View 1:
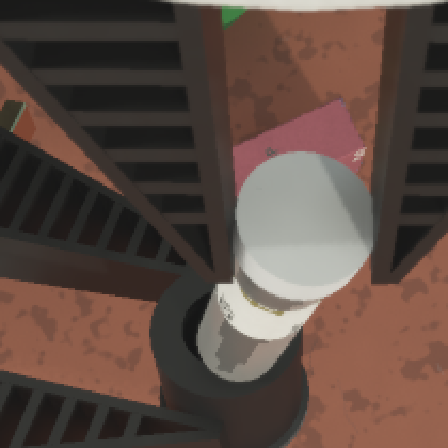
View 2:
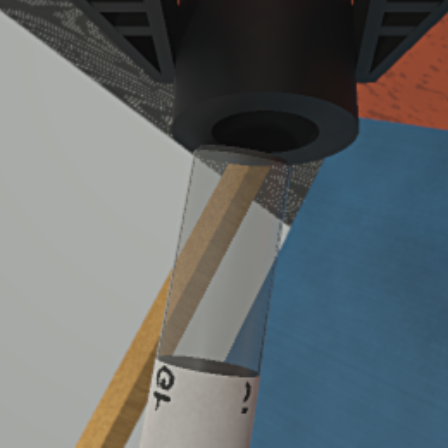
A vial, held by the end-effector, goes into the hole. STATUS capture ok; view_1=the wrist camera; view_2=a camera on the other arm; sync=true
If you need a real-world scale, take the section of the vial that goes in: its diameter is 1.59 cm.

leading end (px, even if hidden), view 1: (238, 341)
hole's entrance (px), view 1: (226, 326)
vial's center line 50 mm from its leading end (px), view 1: (286, 255)
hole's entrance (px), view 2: (265, 133)
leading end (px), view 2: (243, 154)
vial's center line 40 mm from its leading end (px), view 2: (199, 421)
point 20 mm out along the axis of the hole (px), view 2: (265, 259)
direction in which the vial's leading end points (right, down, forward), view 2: [0.16, -0.95, 0.27]
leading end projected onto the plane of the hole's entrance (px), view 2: (243, 141)
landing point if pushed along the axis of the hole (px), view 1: (239, 346)

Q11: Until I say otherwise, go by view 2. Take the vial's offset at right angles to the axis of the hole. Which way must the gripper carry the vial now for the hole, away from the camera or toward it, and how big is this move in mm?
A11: Toward the camera, 3.6 mm.

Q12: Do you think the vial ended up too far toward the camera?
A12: No

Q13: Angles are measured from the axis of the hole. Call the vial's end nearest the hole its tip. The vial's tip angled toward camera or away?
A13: toward

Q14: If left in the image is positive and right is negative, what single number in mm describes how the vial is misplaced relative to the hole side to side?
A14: +3.5 mm

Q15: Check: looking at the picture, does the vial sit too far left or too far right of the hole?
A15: Too far left

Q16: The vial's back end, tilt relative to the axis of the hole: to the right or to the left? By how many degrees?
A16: left, 9 degrees

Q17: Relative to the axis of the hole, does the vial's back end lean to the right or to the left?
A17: left

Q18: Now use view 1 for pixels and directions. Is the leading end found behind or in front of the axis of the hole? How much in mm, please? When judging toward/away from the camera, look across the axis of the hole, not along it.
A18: in front, 4.6 mm
